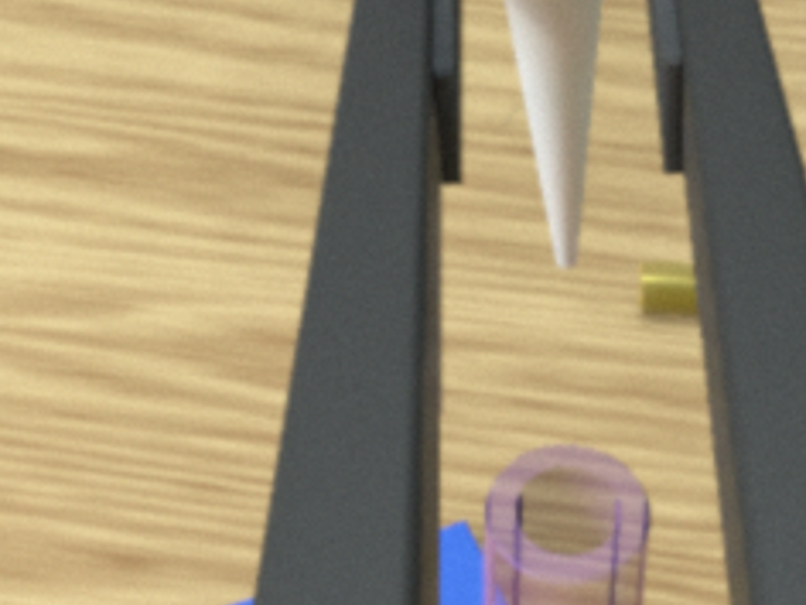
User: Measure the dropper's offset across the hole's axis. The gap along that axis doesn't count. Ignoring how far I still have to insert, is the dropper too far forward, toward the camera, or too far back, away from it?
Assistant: It's too far back.
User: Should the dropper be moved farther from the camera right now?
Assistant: No
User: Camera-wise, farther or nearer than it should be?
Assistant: Farther
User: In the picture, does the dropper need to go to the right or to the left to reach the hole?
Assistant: It needs to go to the right.
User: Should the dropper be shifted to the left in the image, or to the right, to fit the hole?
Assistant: It should be shifted to the right.
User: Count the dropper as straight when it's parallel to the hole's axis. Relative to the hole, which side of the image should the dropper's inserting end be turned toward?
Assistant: Left
